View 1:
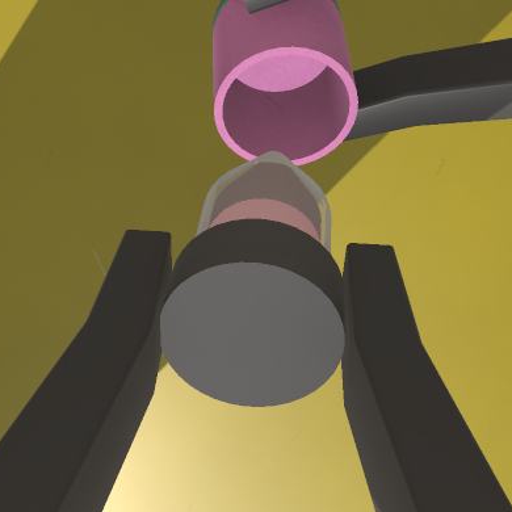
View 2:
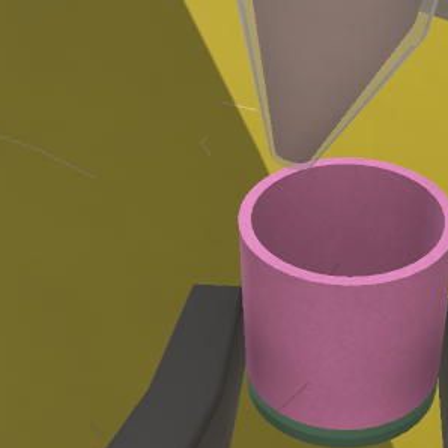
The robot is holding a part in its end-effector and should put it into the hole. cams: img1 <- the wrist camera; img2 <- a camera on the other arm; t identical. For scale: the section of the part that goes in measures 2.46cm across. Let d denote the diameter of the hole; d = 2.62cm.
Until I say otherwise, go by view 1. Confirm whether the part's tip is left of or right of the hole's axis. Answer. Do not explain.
left
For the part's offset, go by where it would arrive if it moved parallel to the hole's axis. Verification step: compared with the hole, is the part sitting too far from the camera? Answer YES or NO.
YES
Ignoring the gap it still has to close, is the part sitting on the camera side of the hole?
No
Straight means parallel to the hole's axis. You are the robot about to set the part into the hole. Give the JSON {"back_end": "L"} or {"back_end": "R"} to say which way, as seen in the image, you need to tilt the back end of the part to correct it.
{"back_end": "R"}
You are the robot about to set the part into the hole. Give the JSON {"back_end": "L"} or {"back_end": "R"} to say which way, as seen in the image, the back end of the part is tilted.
{"back_end": "L"}
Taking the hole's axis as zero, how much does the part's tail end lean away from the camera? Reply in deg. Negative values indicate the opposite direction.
-12
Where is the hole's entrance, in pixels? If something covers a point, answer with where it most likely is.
(285,110)
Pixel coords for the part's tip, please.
(273,164)
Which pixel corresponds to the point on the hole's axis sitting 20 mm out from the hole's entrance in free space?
(293,173)
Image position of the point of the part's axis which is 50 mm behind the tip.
(254,308)
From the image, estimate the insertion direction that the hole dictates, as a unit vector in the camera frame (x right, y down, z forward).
[-0.02, -0.75, 0.66]
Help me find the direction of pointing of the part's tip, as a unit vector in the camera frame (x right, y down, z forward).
[0.10, -0.61, 0.78]
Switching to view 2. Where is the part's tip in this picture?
(292,157)
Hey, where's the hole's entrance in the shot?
(347,216)
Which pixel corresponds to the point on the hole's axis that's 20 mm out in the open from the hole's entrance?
(352,81)
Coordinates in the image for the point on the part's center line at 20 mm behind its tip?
(327,19)
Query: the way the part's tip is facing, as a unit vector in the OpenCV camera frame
[-0.22, 0.72, 0.65]
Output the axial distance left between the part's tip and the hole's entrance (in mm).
5.1 mm
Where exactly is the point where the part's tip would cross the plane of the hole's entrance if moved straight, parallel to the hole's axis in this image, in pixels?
(292,188)
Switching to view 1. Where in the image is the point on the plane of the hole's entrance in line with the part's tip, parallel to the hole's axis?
(272,148)
